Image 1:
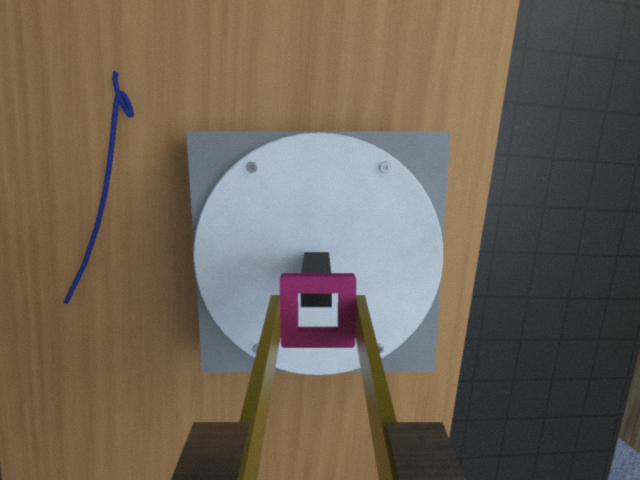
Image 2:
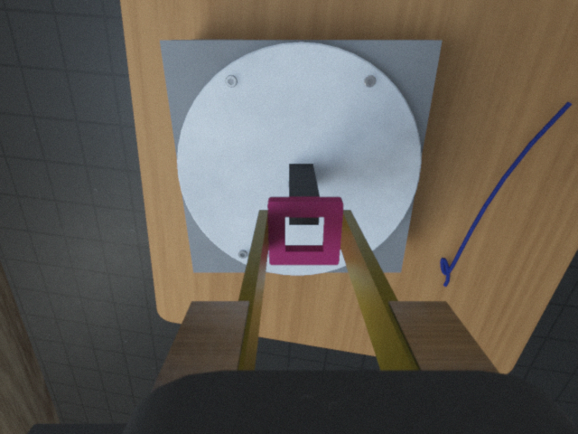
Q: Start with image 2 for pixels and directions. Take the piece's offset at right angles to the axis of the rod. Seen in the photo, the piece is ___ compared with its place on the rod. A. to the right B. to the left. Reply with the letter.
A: B

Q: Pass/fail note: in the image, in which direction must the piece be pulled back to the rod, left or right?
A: Right

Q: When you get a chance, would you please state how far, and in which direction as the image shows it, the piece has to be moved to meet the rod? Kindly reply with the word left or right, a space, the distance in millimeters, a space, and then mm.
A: right 0.8 mm
